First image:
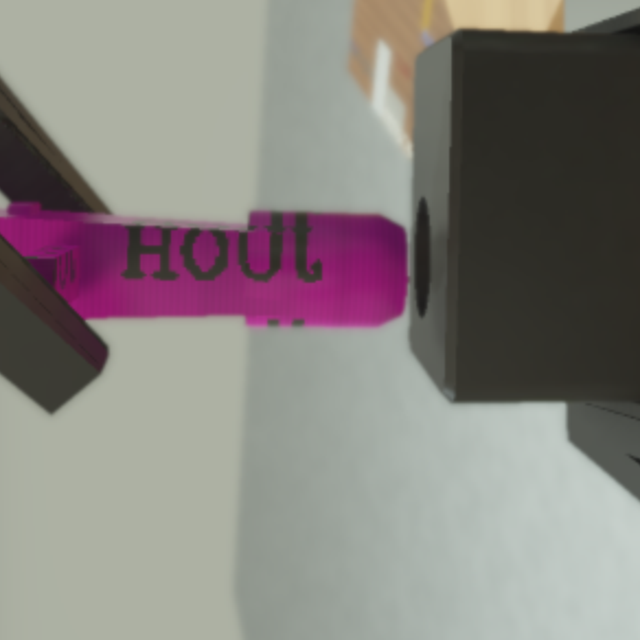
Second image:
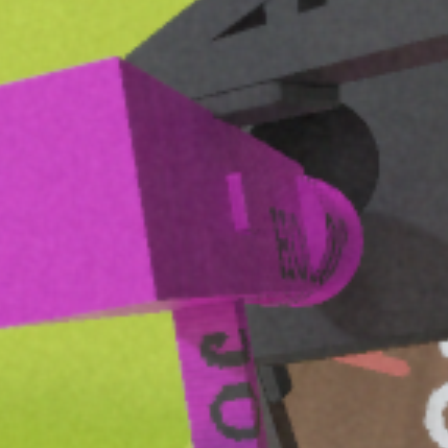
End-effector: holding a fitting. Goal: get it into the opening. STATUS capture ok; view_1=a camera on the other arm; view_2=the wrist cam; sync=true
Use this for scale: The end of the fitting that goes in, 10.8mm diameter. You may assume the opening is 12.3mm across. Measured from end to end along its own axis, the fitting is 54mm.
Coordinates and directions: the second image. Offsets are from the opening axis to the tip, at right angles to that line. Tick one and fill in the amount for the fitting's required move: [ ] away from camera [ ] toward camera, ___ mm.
Away from camera, 2.0 mm
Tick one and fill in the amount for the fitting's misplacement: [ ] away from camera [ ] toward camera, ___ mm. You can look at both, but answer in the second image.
Toward camera, 2.0 mm
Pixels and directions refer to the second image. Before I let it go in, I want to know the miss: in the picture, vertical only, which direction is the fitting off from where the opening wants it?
Down
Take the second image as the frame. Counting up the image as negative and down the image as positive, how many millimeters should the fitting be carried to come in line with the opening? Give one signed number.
-6.4 mm
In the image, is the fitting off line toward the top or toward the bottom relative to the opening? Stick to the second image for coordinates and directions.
Toward the bottom
